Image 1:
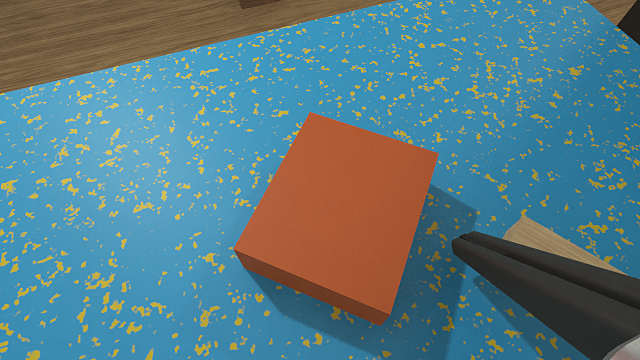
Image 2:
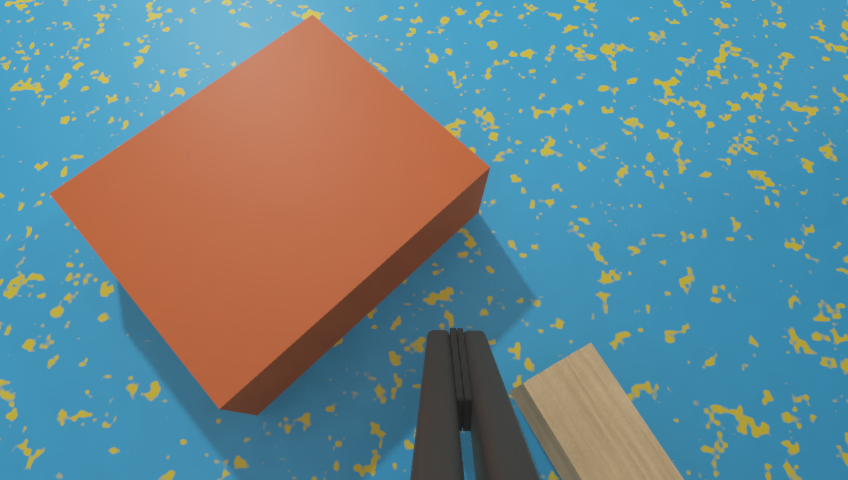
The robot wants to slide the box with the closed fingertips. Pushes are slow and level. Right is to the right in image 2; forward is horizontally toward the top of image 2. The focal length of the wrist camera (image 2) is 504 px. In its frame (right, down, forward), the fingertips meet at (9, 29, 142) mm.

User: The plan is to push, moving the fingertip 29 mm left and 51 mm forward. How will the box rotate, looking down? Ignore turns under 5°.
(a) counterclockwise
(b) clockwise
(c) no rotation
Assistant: a
